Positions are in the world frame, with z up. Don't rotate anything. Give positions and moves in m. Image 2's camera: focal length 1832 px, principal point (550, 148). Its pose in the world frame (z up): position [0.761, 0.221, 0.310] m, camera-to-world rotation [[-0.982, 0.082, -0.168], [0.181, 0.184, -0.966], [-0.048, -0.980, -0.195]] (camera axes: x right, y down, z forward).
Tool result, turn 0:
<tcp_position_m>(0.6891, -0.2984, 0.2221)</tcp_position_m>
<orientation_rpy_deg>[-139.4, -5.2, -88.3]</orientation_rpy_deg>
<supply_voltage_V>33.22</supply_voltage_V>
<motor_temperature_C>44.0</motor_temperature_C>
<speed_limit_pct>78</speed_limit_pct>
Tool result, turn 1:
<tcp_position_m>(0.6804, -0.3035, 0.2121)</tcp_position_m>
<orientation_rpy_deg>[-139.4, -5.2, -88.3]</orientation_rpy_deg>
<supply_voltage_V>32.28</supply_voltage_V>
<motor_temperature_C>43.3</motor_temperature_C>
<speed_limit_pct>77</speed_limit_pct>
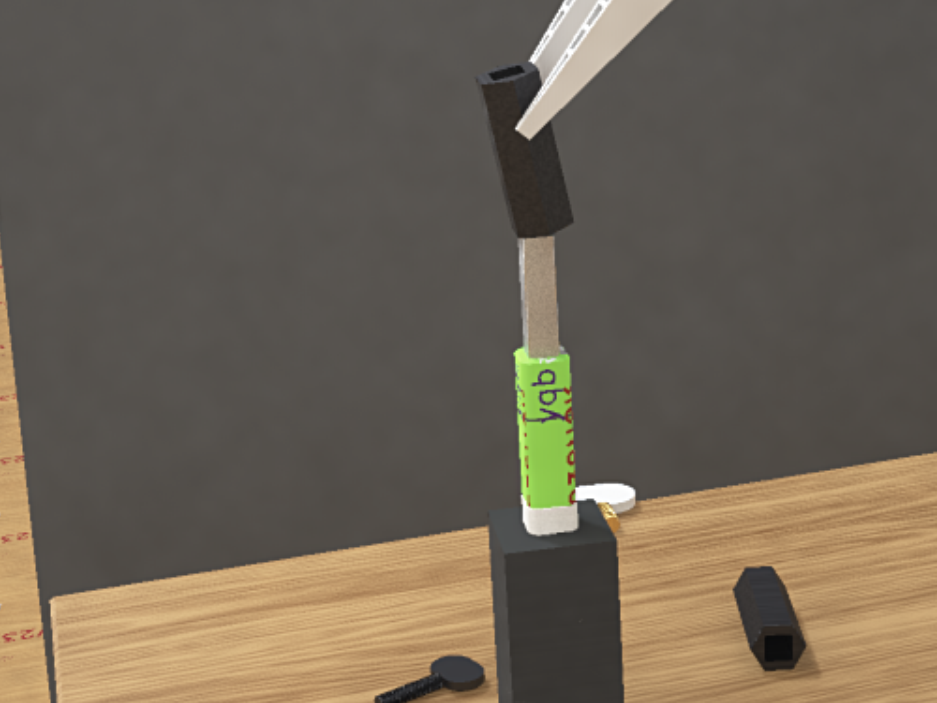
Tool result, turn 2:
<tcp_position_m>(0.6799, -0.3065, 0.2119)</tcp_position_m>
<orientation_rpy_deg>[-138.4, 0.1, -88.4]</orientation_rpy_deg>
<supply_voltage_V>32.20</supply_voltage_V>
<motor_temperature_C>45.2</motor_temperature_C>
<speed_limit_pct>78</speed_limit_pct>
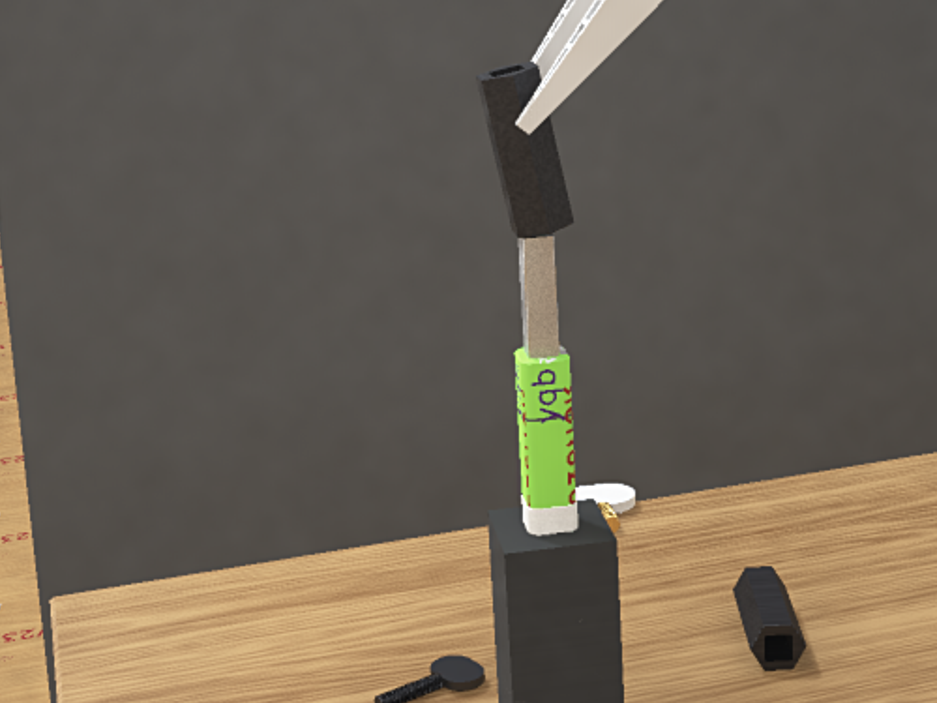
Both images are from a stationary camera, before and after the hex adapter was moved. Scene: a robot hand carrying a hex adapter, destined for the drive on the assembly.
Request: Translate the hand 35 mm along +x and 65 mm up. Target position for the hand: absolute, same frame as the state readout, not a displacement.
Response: (0.7149, -0.3065, 0.2769)
